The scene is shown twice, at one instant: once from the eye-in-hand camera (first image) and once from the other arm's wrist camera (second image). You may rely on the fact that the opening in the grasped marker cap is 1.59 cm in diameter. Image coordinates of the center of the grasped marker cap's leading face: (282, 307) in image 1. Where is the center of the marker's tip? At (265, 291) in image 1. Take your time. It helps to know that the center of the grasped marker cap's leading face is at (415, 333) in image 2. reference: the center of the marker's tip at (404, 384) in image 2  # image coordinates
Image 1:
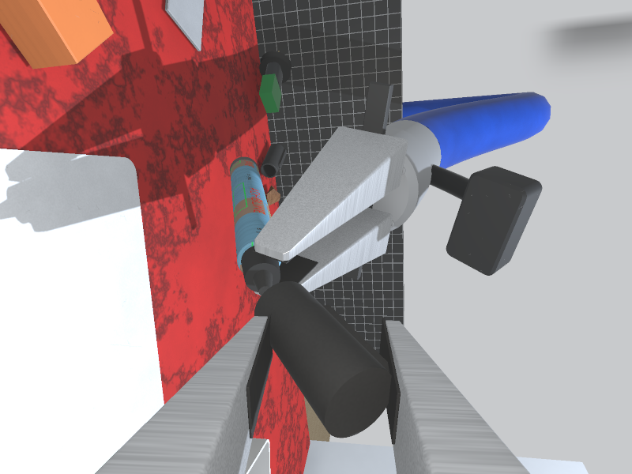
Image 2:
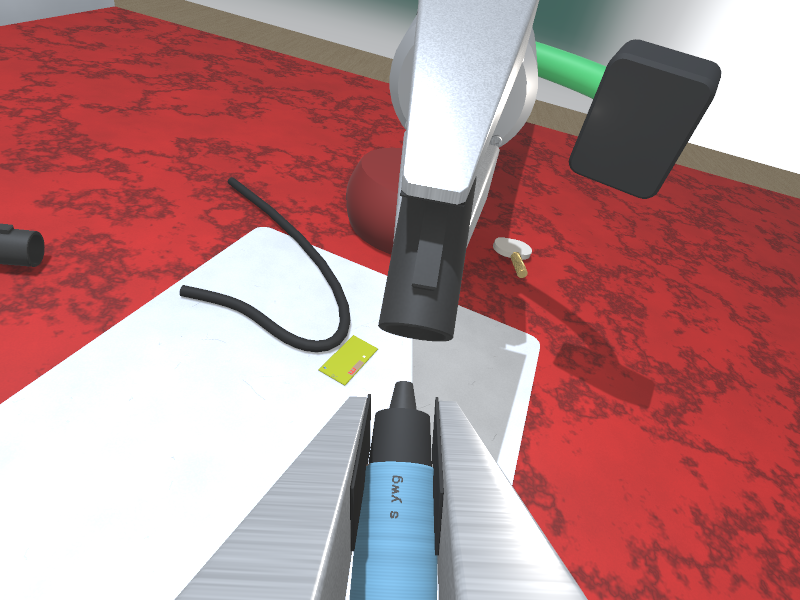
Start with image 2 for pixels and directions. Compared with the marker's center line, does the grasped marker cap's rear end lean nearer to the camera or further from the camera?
nearer
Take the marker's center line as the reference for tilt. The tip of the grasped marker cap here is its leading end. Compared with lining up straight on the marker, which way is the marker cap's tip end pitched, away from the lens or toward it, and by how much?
Away from the lens, 15.6°
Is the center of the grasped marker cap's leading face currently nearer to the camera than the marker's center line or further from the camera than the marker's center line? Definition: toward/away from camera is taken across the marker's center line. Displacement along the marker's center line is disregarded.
nearer
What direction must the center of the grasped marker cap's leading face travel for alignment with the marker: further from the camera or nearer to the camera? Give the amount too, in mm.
further, 4.2 mm
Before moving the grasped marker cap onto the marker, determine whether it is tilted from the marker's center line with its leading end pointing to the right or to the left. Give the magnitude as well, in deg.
left, 6.9 degrees
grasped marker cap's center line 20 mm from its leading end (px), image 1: (310, 342)
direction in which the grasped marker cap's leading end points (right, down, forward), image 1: [-0.49, -0.35, 0.80]
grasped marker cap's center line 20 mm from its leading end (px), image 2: (427, 259)
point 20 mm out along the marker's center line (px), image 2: (407, 312)
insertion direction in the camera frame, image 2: [-0.04, 0.87, -0.49]
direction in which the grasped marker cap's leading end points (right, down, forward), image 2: [-0.17, 0.96, -0.24]
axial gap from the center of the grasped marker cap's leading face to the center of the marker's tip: 12.0 mm
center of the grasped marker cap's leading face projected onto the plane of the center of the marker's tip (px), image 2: (413, 378)
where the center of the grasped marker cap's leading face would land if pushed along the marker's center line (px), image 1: (277, 285)
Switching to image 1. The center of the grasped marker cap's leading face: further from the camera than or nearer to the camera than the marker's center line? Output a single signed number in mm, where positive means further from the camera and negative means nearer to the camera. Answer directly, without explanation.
-1.4
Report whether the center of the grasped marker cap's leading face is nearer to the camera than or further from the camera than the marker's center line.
nearer
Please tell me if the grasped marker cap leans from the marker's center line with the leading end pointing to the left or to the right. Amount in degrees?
left, 16.5 degrees
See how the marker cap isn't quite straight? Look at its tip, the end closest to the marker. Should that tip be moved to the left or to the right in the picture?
Right
